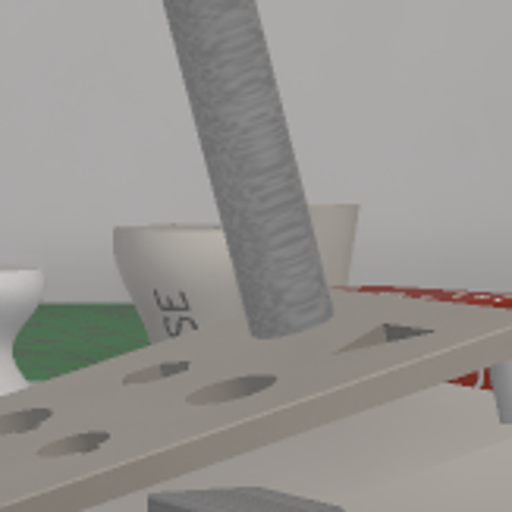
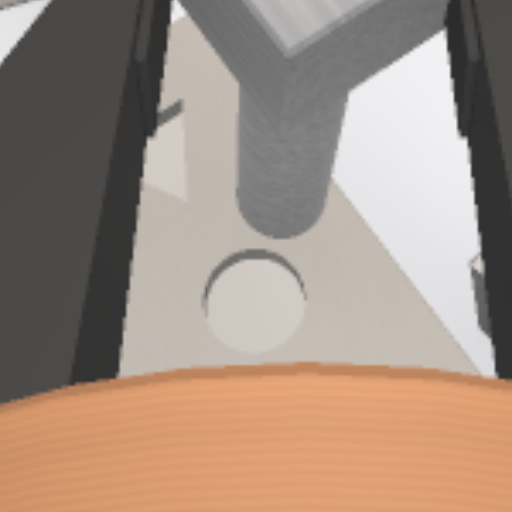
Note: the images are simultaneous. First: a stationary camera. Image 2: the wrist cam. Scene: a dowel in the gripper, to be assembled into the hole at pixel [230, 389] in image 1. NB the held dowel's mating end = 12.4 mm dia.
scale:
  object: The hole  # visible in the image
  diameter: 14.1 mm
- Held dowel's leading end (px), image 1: [292, 323]
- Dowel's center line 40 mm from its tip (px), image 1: [224, 61]
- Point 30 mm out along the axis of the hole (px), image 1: [184, 199]
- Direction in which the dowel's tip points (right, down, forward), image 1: [0.31, 0.92, 0.26]
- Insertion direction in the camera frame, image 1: [0.28, 0.94, 0.21]
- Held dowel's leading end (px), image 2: [281, 194]
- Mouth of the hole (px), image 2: [254, 299]
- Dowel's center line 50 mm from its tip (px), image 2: [300, 33]
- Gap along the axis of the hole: 8.9 mm
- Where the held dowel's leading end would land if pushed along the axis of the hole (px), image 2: [282, 215]
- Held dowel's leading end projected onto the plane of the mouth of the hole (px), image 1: [305, 381]
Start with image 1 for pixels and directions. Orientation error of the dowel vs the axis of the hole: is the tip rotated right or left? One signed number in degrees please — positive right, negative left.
+1
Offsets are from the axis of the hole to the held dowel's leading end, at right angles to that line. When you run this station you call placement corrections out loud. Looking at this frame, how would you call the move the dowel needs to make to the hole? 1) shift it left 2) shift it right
1
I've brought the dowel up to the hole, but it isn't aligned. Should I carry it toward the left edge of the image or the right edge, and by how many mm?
The left edge, 11.0 mm
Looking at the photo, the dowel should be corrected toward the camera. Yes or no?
No
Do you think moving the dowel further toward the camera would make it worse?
Yes
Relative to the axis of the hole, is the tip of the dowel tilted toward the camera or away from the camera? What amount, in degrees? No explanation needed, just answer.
Away, 3°
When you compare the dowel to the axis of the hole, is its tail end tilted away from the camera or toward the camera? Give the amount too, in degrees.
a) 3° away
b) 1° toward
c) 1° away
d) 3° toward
d
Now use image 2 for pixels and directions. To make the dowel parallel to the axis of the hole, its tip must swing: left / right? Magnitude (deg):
Right, 3°
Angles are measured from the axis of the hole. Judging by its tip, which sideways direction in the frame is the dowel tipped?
Left
